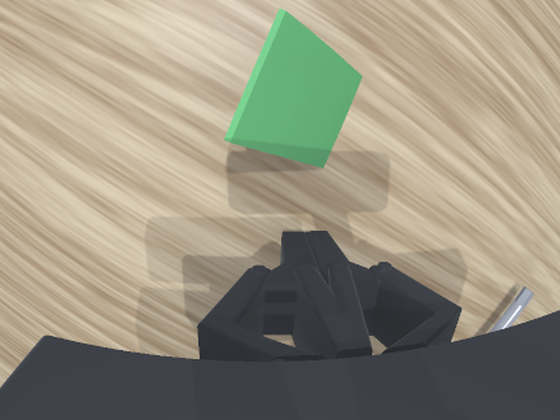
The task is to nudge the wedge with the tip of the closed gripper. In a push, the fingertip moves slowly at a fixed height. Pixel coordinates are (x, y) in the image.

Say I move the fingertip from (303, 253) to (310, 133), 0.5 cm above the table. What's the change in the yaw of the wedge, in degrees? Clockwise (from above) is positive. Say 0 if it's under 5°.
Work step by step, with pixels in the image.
In the image, it goes mostly up.
The center of mass is at (288, 95).
The push's line passes right of the center of mass.
Pushing up, right of the center of mass, turns it counterclockwise.
Answer: -23
